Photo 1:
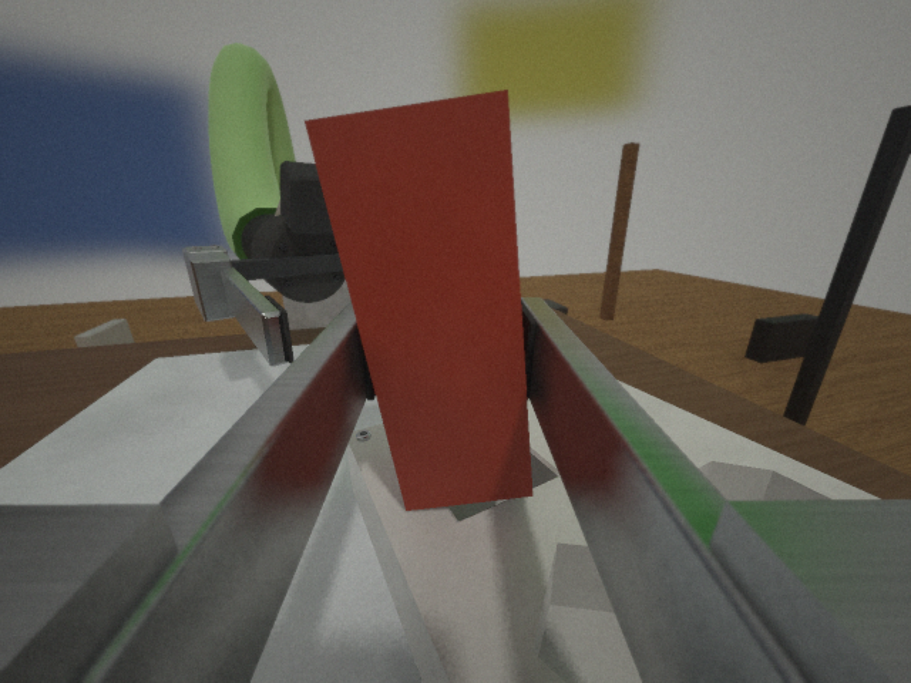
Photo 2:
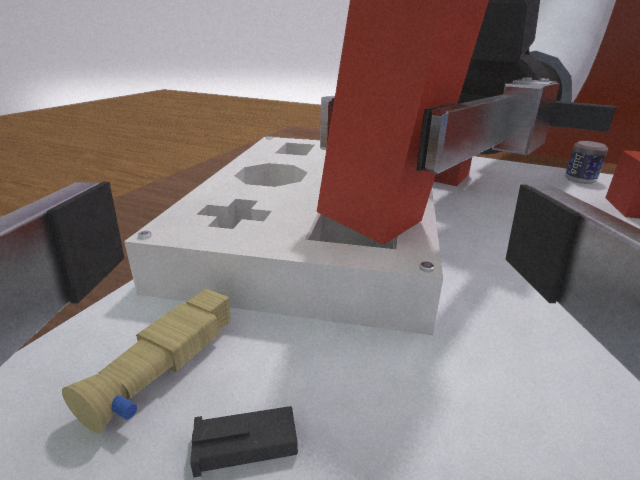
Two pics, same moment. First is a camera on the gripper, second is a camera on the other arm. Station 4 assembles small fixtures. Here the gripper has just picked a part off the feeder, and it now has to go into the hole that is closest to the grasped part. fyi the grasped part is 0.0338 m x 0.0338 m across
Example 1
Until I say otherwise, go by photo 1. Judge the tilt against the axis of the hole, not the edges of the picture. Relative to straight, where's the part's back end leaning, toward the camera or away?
It's leaning toward the camera.
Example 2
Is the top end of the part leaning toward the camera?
Yes
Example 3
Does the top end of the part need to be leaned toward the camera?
No
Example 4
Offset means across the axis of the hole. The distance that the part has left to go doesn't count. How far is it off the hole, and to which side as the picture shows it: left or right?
4 mm to the left
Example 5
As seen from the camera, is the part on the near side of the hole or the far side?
near
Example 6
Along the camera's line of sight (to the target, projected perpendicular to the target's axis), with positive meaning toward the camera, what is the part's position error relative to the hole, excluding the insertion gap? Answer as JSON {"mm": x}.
{"mm": 5}
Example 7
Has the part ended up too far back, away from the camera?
No
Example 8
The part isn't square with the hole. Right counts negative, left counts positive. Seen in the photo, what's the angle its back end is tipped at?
7°
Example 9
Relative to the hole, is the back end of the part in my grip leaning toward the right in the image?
No
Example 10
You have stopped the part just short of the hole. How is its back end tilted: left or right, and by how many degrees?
Left, 7°
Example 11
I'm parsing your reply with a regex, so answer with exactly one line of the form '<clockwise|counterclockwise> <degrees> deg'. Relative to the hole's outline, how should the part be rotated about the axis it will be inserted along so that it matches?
counterclockwise 27 deg
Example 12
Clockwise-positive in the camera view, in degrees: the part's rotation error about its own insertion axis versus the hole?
27°
